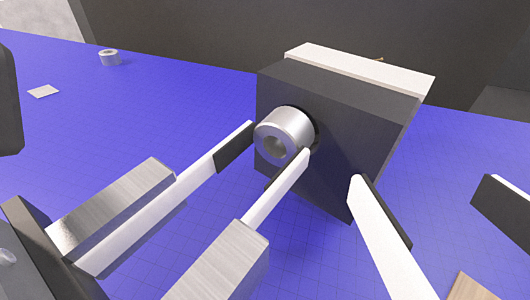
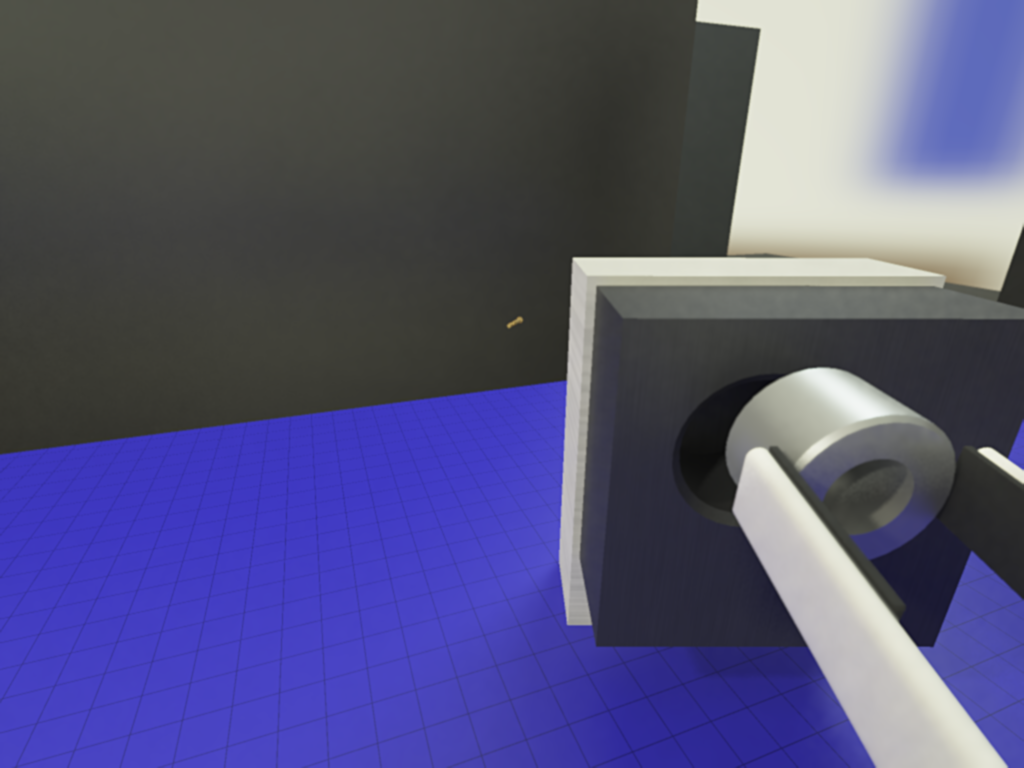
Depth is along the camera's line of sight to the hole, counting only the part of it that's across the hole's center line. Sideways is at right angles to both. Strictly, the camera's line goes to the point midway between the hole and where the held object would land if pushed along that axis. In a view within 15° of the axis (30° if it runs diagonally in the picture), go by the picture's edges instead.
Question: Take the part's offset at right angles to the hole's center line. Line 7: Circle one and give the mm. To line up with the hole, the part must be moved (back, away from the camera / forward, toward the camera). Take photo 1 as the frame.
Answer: Back, away from the camera, 7.7 mm
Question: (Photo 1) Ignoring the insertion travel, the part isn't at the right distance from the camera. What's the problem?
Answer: It's too close to the camera.
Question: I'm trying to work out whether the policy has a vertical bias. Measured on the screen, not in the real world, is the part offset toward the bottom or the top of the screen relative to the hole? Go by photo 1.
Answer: Top
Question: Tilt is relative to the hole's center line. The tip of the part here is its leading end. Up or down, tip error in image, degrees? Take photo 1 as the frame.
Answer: Up 6°
